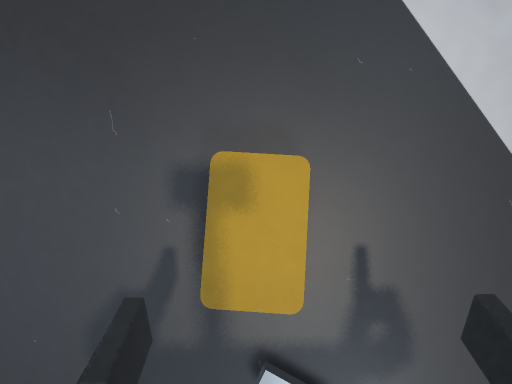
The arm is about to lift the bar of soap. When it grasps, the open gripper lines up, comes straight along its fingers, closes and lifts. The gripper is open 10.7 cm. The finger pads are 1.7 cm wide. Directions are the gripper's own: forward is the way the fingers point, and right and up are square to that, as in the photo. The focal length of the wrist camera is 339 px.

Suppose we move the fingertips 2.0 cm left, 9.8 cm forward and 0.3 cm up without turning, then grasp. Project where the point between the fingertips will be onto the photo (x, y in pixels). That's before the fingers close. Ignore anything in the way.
[253, 190]

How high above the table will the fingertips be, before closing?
2.4 cm

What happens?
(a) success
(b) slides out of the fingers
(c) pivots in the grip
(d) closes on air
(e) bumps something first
a
